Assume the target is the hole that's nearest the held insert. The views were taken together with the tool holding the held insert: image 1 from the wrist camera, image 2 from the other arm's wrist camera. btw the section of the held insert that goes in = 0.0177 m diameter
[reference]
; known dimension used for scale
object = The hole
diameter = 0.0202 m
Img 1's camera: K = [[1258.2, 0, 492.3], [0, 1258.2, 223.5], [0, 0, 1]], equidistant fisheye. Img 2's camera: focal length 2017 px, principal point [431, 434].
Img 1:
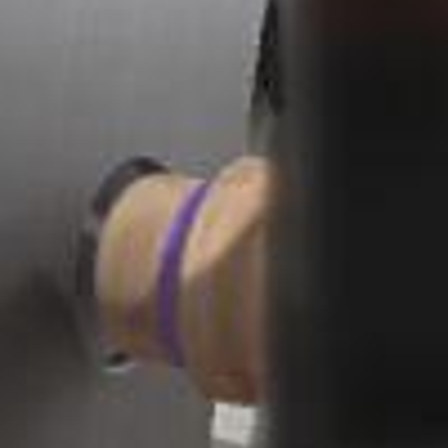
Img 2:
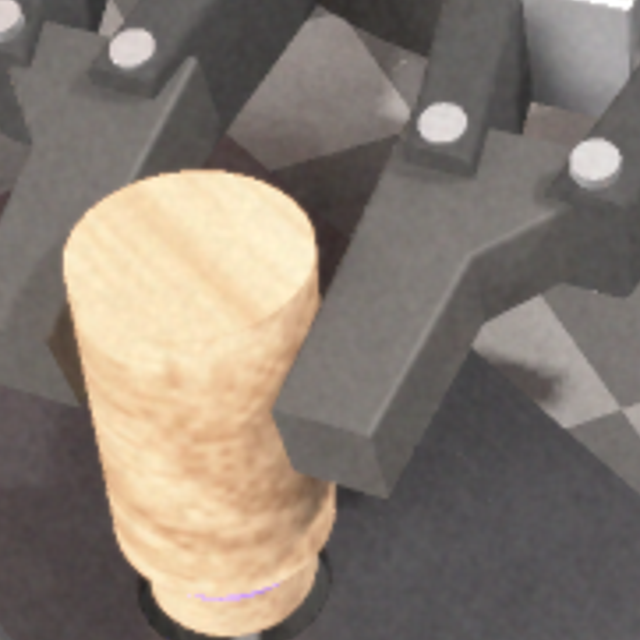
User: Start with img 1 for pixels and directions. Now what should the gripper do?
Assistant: It's lined up and straight, so slide it straight in.
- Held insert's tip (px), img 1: [139, 265]
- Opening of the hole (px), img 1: [132, 264]
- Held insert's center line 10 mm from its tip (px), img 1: [232, 280]
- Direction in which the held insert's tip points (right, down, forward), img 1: [-0.97, -0.12, 0.22]
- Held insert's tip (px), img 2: [233, 573]
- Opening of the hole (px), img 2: [234, 578]
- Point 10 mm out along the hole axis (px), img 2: [226, 517]
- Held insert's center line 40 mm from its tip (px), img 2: [196, 301]
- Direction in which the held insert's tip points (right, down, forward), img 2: [0.01, 0.68, 0.73]
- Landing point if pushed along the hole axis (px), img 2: [234, 578]
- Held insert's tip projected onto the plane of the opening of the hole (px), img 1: [132, 264]
